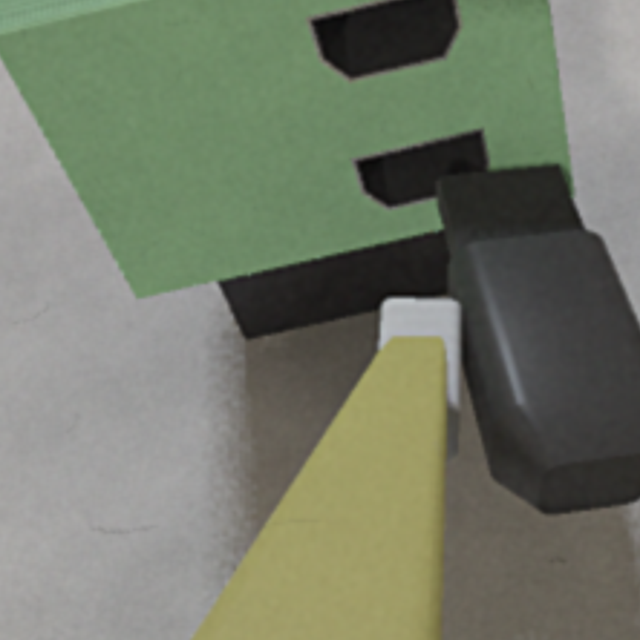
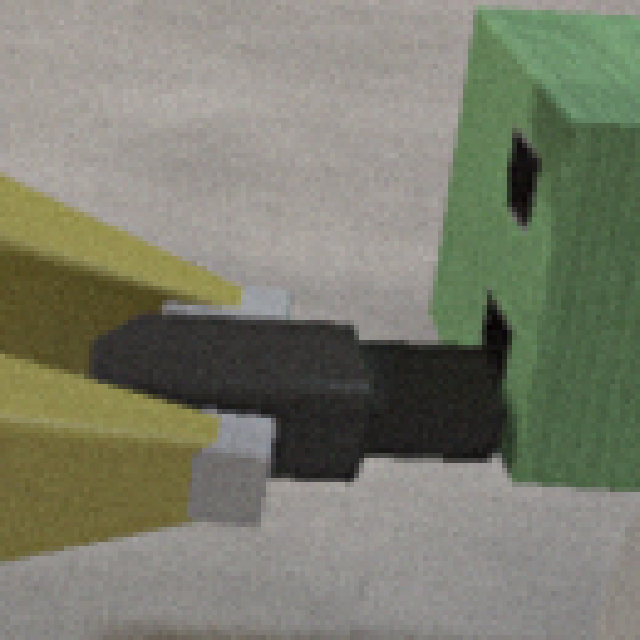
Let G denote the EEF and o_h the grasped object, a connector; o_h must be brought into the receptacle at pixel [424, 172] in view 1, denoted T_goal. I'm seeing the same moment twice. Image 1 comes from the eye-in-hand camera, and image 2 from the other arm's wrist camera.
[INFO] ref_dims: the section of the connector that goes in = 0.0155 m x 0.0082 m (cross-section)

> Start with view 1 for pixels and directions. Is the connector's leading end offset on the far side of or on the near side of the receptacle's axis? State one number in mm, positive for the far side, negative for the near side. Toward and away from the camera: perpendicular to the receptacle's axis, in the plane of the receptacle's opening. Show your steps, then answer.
View 1: tip at [496, 194], receptacle at [424, 172]
View 2: tip at [488, 408], receptacle at [495, 345]
Let g be the gap along the axis, d the offset away from view 1's camera, and s the offset to the right in view 1
s ≈ 8.3 mm
In view 1 it looks 4.5 mm out along the axis: 0.62 g + 0.78 d - 0.04 s = 4.5
In view 2 it looks 0.1 mm out along the axis: 0.98 g + 0.07 d - 0.2 s = 0.1
Solving: g = 1.4 mm, d = 5.1 mm
Answer: 5.1
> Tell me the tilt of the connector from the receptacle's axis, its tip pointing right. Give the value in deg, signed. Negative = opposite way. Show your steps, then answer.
Tip at [496, 194]
30 mm back along its center line: [555, 365]
If it were straight, that would be at [541, 367]
The difference has a component of 14.0 px right
At about 9.22 px/mm, that's 14.0 / 9.22 = 1.5 mm
Its back end leans asin(1.5 / 30) = 3° that way, so its tip points left
Answer: -3
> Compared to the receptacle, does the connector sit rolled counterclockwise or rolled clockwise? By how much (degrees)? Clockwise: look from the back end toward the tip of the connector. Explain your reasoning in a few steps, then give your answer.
Across its tip, its midline runs from [436, 201] to [555, 188]
Matched to the receptacle, that would run from [438, 210] to [555, 178]
So it's rolled about 11° clockwise
Answer: 11° clockwise
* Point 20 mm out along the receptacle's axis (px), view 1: [445, 281]
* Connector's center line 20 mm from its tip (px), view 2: [317, 400]
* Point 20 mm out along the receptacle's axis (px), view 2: [325, 334]
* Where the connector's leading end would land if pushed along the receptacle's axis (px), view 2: [501, 409]
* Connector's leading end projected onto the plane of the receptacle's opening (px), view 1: [494, 187]
